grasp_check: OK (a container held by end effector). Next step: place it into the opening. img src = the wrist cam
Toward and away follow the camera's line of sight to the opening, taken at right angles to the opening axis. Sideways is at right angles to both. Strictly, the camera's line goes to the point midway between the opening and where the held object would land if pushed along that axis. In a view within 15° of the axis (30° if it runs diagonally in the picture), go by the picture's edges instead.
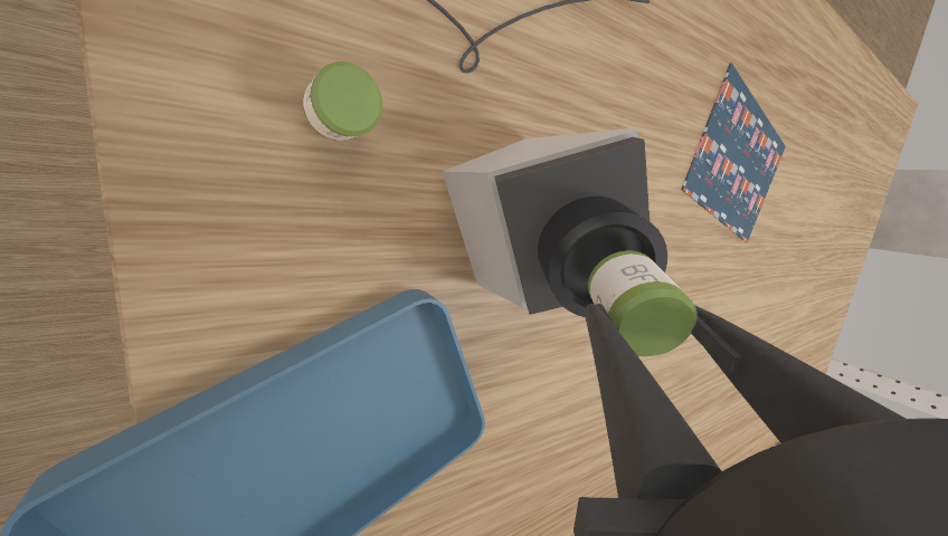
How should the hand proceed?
Tilt the container's rear end 3 degrees to the right, pivoting on its leading end. Shift the container 0.60 cm nearer to the camera. Then guide it straight in.
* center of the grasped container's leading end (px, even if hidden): [620, 279]
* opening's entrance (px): [607, 269]
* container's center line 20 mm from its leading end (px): [638, 303]
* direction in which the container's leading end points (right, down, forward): [0.02, -0.46, 0.89]
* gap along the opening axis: 0.35 cm
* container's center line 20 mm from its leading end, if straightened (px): [640, 302]
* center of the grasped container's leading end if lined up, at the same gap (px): [610, 272]
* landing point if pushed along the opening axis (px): [617, 276]
